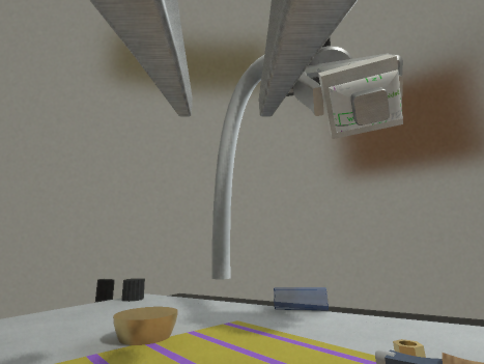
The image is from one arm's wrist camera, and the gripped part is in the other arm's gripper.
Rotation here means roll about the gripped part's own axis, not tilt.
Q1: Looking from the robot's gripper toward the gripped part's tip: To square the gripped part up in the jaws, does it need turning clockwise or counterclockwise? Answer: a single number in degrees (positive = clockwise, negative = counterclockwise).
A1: -7
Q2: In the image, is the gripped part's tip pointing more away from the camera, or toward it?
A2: toward
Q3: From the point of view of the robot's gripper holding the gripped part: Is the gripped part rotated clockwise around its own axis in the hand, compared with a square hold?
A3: yes
